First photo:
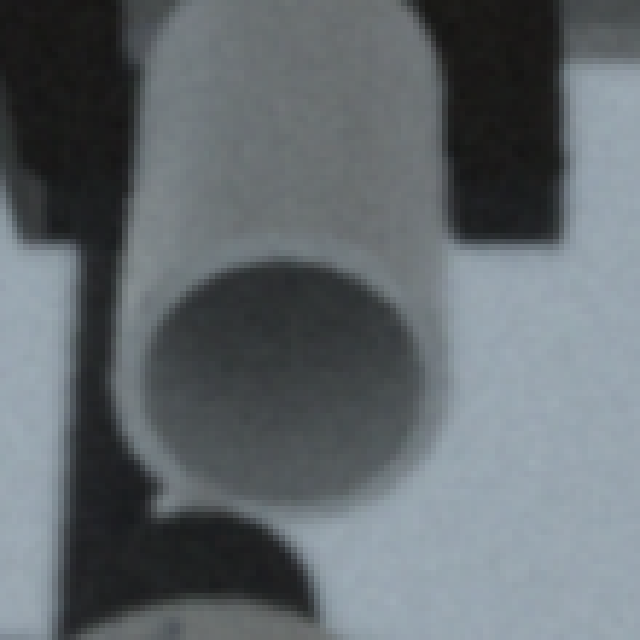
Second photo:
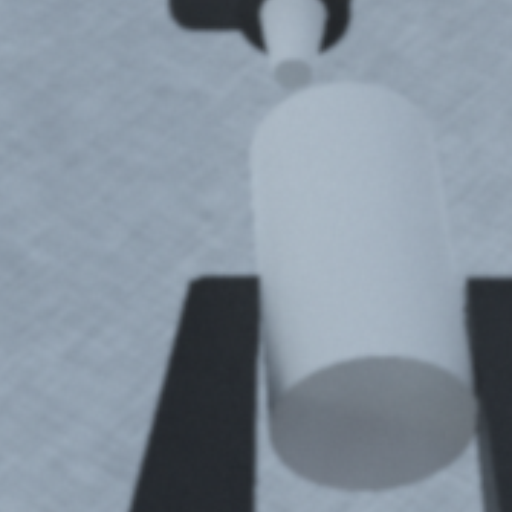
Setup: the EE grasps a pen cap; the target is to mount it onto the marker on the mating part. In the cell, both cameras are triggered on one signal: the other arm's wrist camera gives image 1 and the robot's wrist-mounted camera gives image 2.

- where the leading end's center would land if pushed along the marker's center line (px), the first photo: (289, 461)
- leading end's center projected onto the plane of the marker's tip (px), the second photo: (341, 97)
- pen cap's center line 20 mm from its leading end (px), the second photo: (361, 320)
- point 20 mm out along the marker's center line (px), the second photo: (292, 235)
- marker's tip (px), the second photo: (292, 73)
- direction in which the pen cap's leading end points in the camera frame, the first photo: [-0.06, 0.56, -0.83]
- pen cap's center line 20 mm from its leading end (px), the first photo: (288, 190)
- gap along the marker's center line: 7 mm

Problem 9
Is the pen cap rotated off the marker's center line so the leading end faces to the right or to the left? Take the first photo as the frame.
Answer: left

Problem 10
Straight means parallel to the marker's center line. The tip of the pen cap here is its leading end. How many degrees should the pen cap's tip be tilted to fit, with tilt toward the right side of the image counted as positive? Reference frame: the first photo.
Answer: 4°
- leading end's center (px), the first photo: (282, 385)

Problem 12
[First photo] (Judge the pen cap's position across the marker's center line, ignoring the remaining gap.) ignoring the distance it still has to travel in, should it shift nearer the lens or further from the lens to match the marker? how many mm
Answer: further from the lens, 2 mm

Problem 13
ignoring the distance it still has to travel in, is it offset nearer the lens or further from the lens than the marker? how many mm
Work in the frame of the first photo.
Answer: nearer the lens, 2 mm
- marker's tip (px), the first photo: (194, 511)
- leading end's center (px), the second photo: (342, 150)

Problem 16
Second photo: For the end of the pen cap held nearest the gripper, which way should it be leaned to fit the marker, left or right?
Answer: left

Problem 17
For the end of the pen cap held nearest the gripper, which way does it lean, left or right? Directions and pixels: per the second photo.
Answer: right
